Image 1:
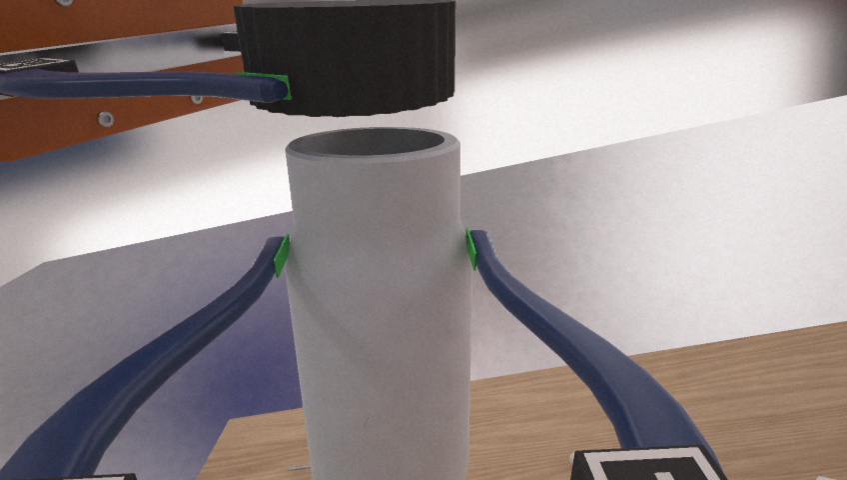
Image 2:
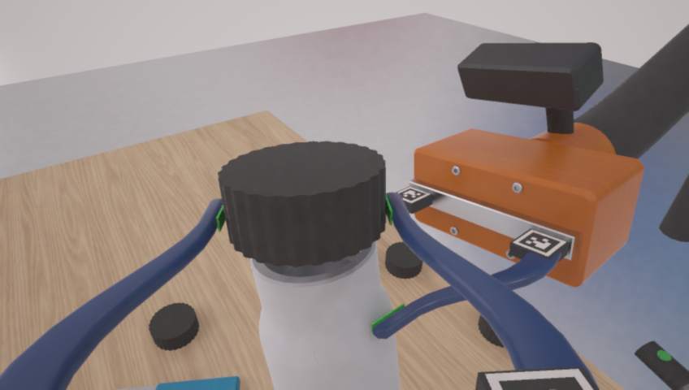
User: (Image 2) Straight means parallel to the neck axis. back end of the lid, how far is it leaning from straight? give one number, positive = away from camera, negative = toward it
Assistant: +2°
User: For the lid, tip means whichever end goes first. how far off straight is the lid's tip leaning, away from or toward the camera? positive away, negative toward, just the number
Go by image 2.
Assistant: -2°
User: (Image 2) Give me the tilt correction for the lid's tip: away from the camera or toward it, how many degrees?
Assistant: Away from the camera, 2°
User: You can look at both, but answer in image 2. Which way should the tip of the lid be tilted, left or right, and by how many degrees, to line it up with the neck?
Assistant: Right, 5 degrees
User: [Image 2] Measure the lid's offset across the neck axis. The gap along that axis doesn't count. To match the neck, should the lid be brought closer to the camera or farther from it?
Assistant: Farther
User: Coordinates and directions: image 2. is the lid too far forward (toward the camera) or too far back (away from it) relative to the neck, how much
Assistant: too far forward, 5.1 mm
